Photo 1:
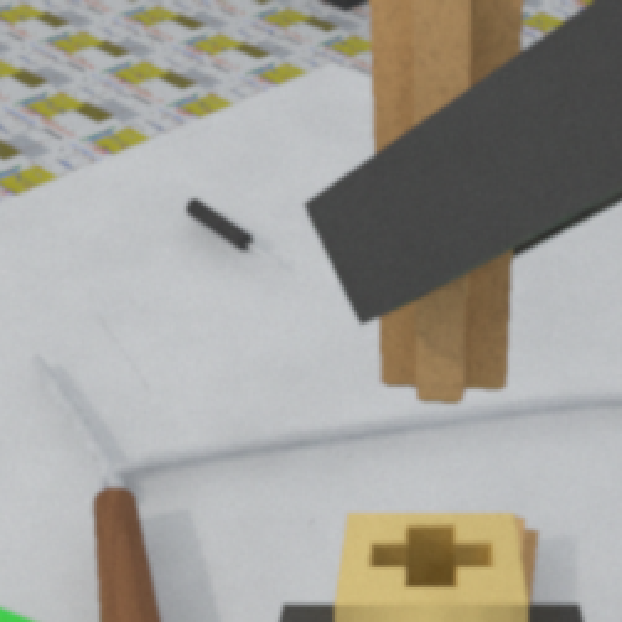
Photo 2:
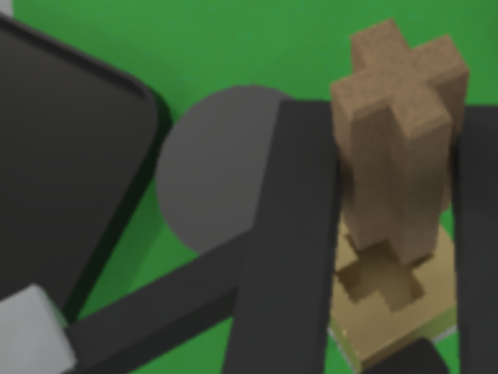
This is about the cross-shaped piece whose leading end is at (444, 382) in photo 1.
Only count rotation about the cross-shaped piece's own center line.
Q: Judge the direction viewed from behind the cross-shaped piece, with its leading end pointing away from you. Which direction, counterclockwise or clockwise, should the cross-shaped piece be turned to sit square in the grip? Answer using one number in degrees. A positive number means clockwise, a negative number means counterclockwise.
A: 28
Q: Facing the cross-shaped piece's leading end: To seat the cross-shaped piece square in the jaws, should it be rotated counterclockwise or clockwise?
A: Counterclockwise
